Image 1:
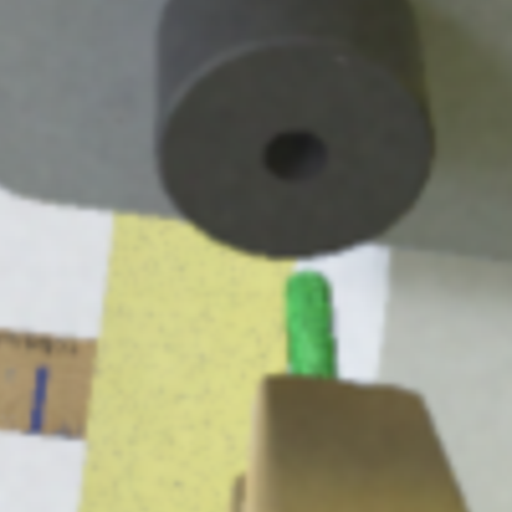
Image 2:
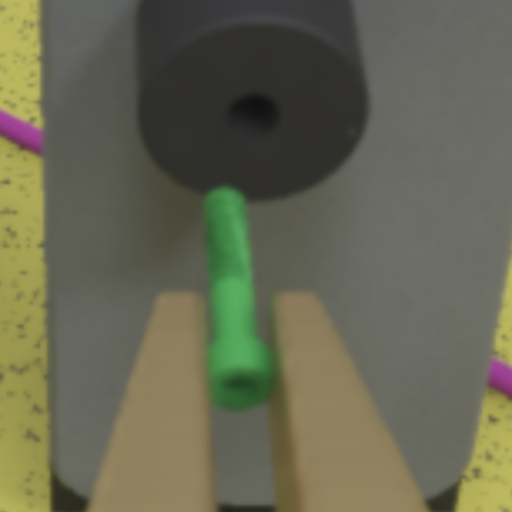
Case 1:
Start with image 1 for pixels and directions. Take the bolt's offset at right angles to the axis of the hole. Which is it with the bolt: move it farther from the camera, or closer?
Move it closer to the camera, 2.7 mm.
